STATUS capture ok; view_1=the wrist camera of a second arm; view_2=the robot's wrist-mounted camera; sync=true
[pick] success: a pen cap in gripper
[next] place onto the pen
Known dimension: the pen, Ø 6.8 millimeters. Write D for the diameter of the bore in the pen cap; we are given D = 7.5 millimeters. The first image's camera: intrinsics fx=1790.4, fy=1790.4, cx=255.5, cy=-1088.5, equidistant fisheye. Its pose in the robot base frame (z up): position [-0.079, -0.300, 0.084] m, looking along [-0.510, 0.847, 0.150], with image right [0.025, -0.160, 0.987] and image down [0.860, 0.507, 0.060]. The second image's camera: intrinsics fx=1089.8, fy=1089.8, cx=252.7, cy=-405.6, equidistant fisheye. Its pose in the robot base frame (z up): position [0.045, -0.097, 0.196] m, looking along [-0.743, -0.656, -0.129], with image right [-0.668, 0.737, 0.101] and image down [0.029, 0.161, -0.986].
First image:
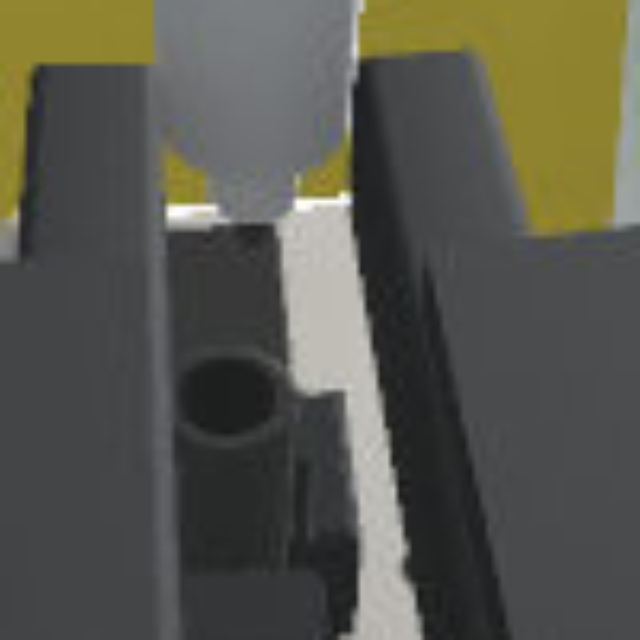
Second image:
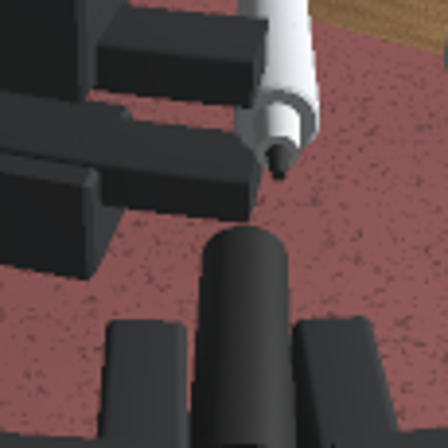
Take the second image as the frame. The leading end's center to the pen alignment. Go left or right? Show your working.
Leading end at [244, 256], pen at [278, 175]
Gap along the axis ≈ 16.0 mm
Pushed straight on, it lands at [245, 186]
Its miss has a component of 33.6 px left
Scale that way ≈ 7.54 px/mm
Offset = 33.6 / 7.54 = 4.5 mm
Answer: right
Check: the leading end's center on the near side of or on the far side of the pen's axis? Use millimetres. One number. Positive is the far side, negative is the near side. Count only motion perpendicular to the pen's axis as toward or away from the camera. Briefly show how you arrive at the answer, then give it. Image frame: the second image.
The second image: leading end at [244, 256], pen at [278, 175]
The first image: leading end at [226, 396], pen at [251, 237]
Let g be the gap along the axis, d the offset away from the second image's camera, and s the offset to the right in the second image
s ≈ -4.5 mm
In the second image it looks 10.2 mm out along the axis: 0.56 g + 0.83 d + 0.02 s = 10.2
In the first image it looks -1.6 mm across the axis (right is positive): -1.0 d - 0.04 s = -1.6
Solving: g = 15.7 mm, d = 1.8 mm
Answer: 1.8
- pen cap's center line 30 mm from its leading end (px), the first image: [226, 557]
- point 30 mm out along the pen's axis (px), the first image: [247, 434]
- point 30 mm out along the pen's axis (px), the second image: [284, 318]
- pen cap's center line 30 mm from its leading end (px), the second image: [242, 428]
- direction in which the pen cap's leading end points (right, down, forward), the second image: [0.00, -0.05, 1.00]
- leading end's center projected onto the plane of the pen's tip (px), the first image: [227, 285]
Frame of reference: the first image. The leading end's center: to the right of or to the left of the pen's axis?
left
